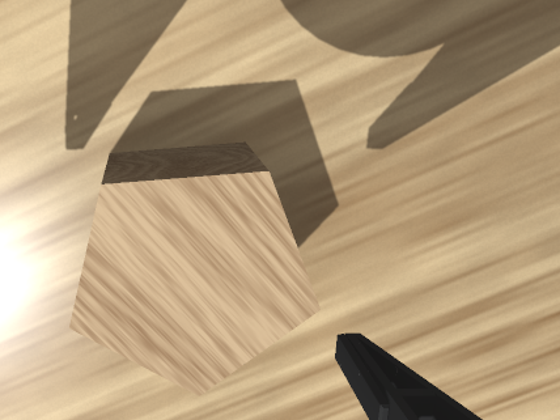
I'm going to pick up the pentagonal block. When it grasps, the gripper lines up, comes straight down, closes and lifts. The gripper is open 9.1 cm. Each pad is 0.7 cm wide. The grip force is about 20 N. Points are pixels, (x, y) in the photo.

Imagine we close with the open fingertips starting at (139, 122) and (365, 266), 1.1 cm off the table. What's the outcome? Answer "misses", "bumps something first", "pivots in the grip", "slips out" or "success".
slips out
